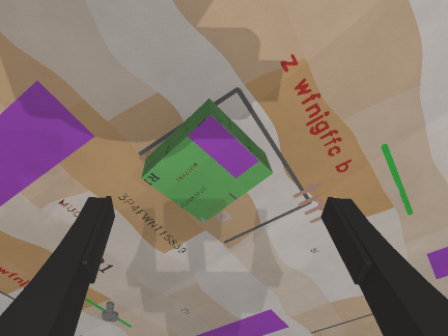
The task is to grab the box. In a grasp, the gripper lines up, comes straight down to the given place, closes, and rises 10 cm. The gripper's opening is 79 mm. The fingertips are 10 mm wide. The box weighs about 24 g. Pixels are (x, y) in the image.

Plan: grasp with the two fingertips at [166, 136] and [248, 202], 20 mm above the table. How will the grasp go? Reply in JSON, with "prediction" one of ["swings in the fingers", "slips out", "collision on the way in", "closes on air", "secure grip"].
{"prediction": "secure grip"}
